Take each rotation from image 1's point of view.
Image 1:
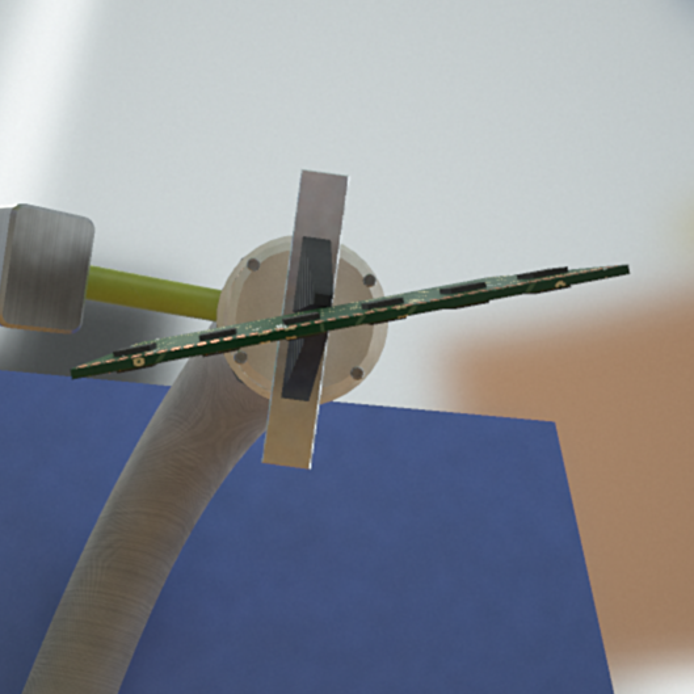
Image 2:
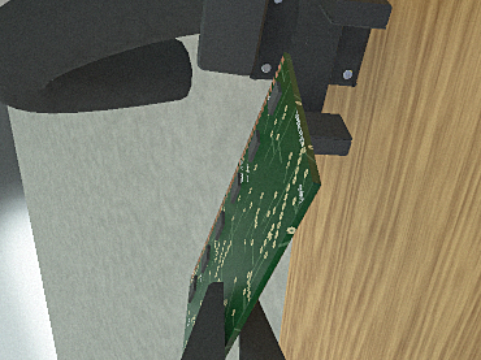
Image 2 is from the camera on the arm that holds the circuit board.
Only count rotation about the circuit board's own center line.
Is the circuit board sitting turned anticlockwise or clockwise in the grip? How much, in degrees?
anticlockwise, 18°
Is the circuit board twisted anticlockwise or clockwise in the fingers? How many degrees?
anticlockwise, 18°
